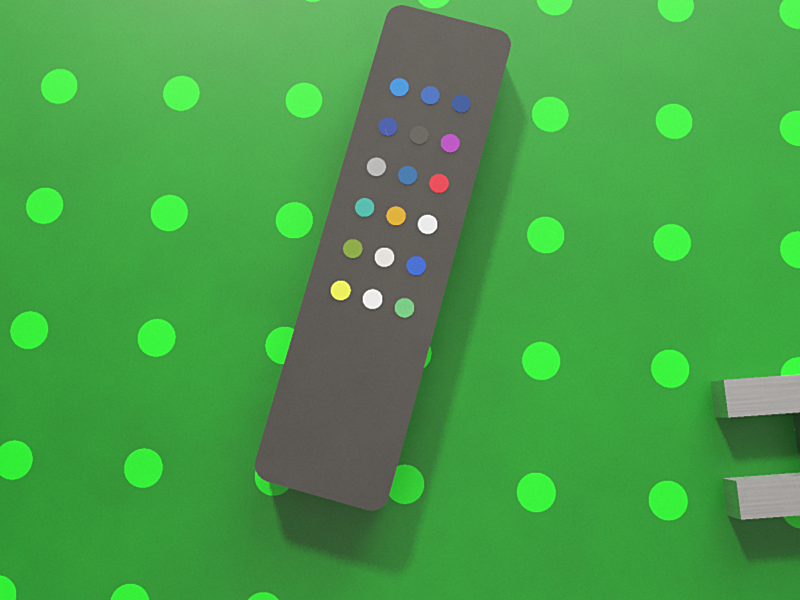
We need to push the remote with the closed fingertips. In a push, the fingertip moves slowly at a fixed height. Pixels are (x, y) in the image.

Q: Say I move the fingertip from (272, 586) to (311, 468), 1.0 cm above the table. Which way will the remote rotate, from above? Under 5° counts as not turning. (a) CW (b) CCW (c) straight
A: c
